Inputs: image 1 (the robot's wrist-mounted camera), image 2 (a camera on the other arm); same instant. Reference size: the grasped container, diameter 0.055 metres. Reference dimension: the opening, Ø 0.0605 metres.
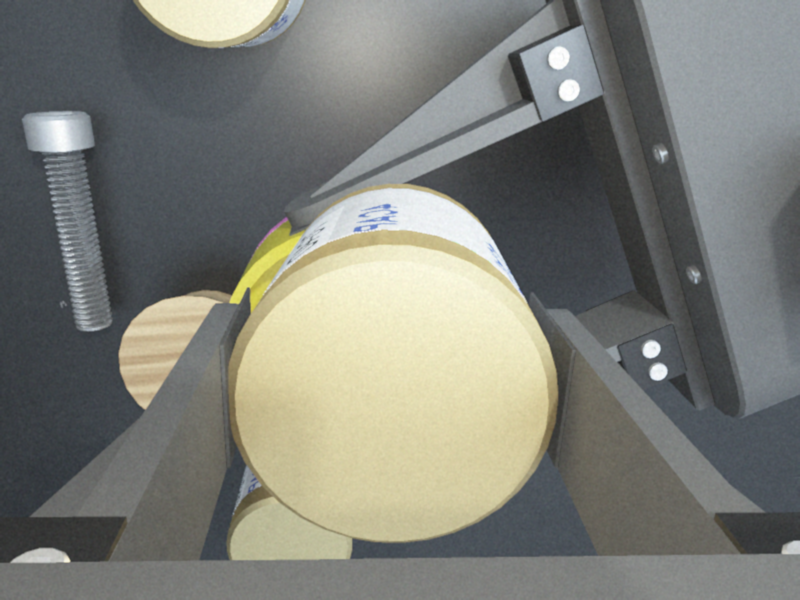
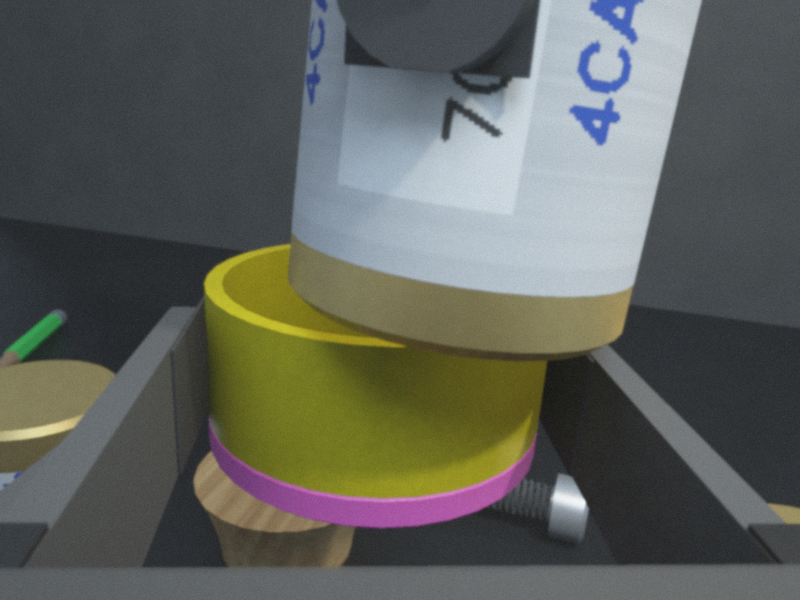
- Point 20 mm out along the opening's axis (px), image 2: (387, 178)
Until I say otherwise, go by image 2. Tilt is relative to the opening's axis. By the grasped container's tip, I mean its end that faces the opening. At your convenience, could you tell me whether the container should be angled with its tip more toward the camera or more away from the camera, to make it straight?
Away
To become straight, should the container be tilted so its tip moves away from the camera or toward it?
It should be tilted so its tip moves away from the camera.
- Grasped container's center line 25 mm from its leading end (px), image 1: (394, 323)
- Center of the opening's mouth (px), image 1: (347, 346)
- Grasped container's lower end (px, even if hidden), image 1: (396, 289)
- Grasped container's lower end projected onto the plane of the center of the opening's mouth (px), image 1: (395, 285)
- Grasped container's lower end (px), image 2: (451, 302)
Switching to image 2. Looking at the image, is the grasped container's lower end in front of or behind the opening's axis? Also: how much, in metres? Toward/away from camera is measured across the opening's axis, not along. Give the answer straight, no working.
0.0175 m in front
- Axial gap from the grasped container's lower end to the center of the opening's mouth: 0.0023 m
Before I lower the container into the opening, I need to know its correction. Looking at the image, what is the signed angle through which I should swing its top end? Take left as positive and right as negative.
4°
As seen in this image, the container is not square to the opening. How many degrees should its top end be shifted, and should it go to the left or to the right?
4 degrees, to the left
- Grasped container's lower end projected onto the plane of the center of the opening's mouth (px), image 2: (450, 315)
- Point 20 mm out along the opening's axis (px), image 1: (346, 383)
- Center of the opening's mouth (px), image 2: (381, 280)
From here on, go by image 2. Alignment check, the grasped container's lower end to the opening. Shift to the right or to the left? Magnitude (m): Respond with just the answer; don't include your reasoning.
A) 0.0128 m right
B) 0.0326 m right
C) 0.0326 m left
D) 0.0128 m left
D
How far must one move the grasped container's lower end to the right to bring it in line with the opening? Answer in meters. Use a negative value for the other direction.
-0.0128
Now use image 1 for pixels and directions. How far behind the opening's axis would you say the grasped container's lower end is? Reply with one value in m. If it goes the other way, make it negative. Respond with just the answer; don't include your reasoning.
-0.0170
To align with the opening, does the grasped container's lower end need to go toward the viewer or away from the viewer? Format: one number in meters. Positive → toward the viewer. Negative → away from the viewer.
-0.0170
